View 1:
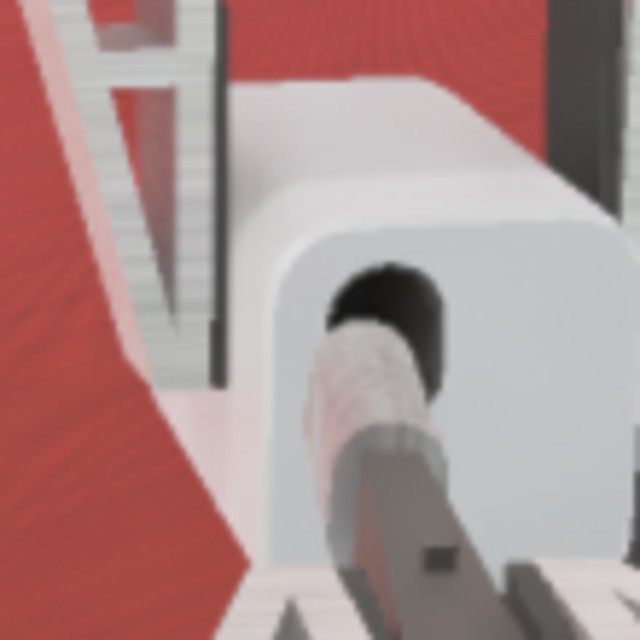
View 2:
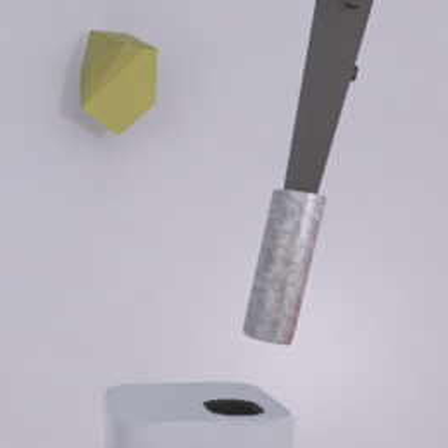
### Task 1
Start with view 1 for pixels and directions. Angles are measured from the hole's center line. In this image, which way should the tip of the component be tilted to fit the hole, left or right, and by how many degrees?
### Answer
Left, 10 degrees
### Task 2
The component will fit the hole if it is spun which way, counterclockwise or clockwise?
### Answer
counterclockwise
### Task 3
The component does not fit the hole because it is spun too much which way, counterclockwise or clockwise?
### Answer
clockwise
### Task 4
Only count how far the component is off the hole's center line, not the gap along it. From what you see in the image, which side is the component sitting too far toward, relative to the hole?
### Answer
The left
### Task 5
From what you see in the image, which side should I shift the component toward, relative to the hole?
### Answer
The right
